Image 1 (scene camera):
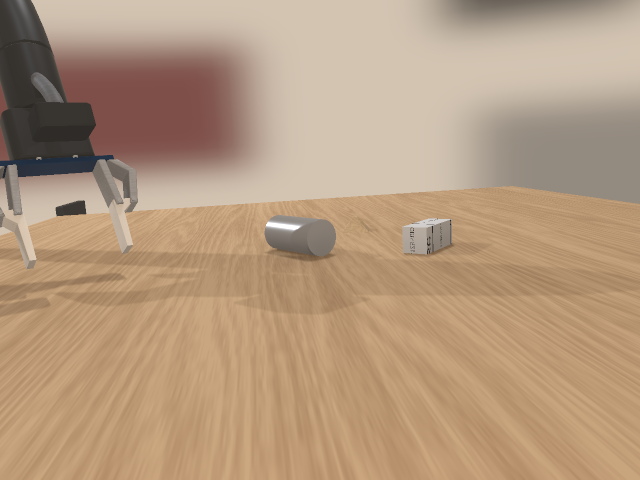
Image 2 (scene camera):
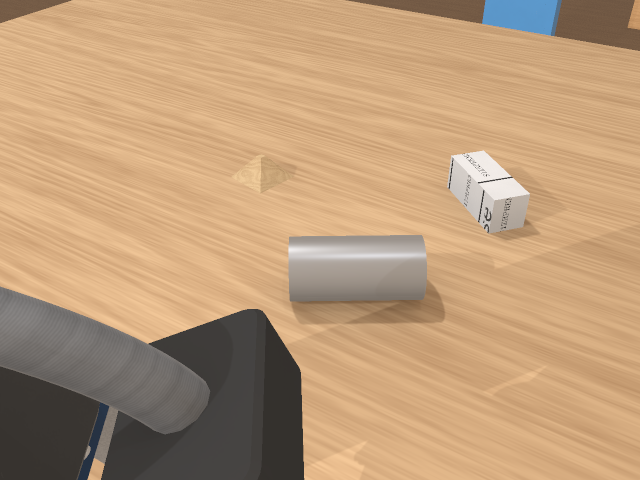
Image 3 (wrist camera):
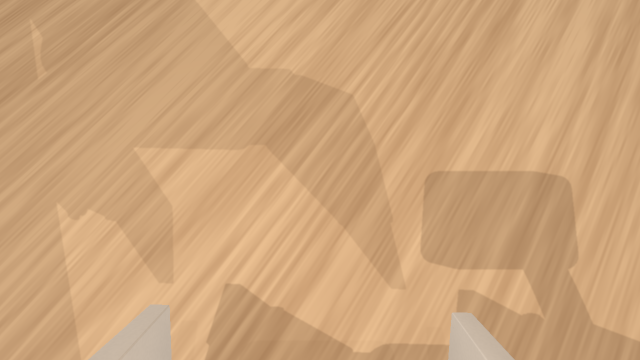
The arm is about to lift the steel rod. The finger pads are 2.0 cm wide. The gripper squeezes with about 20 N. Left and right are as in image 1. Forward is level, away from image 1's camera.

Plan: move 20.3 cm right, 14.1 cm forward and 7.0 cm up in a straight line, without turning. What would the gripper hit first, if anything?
Nothing
